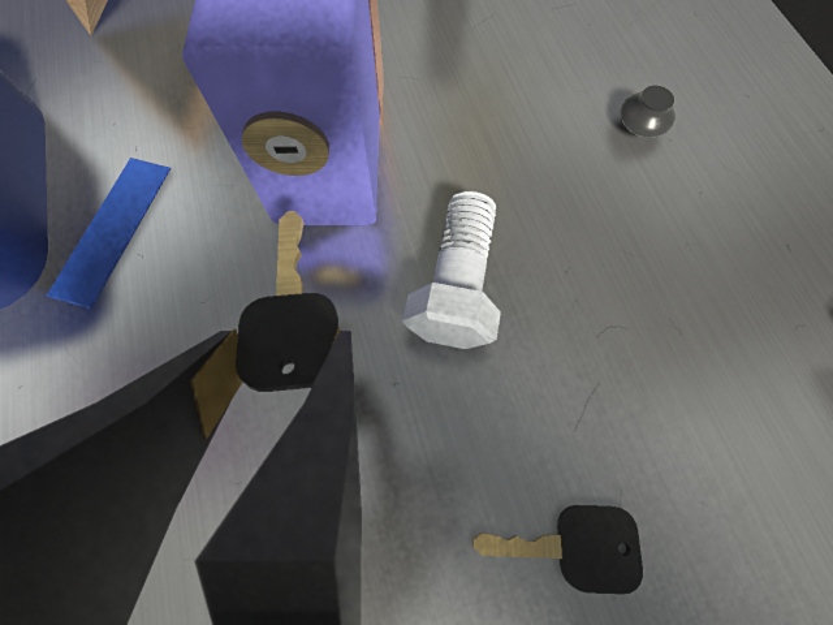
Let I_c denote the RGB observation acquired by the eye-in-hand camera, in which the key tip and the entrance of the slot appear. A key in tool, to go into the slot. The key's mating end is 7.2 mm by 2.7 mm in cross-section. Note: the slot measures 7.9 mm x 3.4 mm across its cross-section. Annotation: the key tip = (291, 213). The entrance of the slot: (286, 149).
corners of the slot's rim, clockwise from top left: (273, 146), (296, 146), (299, 153), (275, 153)
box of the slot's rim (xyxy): [273, 146, 299, 153]
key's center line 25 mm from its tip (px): (290, 281)
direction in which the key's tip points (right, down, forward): [-0.10, -0.89, 0.44]
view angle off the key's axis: 52 degrees
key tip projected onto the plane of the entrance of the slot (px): (298, 149)
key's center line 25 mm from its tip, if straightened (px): (284, 286)
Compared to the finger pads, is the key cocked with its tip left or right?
left
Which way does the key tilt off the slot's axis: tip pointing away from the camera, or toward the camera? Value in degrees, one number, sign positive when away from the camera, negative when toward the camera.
7
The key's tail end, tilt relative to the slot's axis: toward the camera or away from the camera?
toward
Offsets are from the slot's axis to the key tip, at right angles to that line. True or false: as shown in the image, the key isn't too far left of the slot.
True
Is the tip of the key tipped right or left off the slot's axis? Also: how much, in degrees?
4 degrees left
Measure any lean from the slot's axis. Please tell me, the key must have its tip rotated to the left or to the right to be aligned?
To the right.
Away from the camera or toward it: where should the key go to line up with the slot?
Away from it
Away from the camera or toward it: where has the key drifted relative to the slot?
Toward it
